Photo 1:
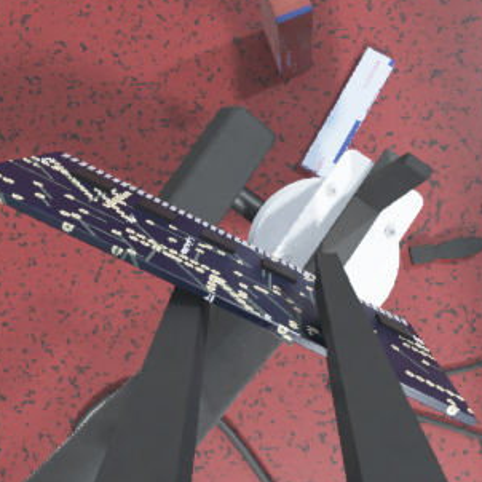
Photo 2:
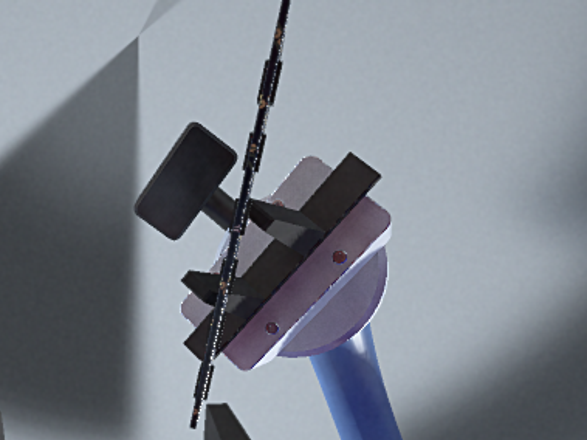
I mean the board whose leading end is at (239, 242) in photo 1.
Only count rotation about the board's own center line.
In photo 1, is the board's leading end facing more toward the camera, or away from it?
away
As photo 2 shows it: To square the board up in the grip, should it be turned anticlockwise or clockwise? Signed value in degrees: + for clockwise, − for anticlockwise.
29
